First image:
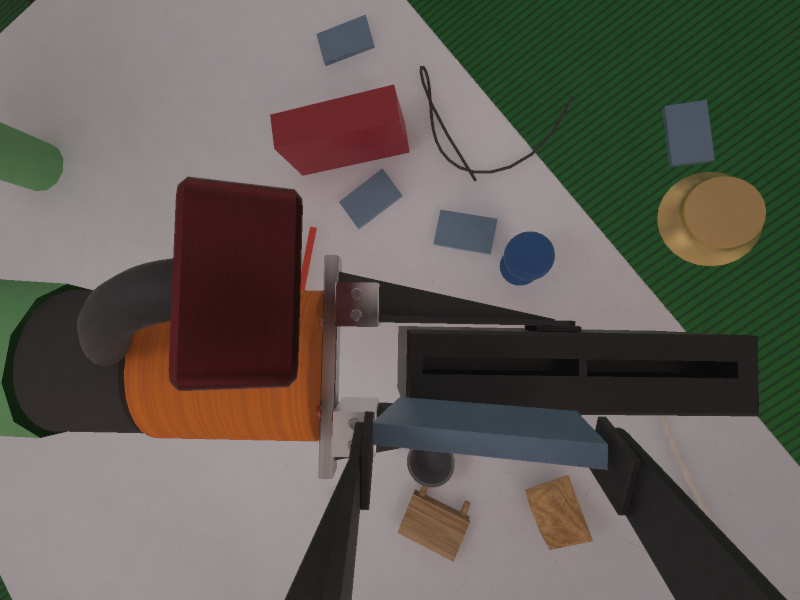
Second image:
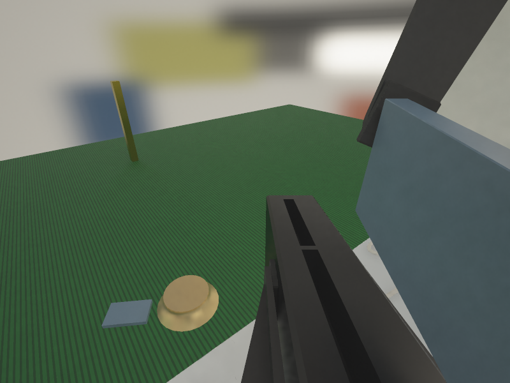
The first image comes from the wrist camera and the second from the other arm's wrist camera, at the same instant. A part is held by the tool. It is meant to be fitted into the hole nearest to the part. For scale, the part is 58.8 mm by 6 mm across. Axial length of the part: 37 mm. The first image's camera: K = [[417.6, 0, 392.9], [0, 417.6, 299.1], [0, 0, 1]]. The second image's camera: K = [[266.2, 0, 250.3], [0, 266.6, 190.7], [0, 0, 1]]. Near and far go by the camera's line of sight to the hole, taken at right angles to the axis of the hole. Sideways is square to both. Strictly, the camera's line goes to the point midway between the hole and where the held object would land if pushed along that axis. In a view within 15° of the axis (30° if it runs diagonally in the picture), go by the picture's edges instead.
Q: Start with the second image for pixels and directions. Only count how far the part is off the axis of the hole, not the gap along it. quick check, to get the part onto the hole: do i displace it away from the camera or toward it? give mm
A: away from the camera, 2 mm
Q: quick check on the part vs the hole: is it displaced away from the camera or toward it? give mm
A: toward the camera, 2 mm
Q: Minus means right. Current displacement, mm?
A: -17 mm
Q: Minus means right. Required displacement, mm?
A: 17 mm
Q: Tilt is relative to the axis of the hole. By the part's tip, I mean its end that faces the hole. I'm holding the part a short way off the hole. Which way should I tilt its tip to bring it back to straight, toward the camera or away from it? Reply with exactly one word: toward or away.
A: toward
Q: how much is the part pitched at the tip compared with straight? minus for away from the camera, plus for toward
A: -13°
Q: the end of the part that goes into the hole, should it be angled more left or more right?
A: right
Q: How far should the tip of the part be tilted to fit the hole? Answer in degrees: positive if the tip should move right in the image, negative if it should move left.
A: +7°
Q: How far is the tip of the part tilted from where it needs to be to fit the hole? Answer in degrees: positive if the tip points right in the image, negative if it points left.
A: -7°
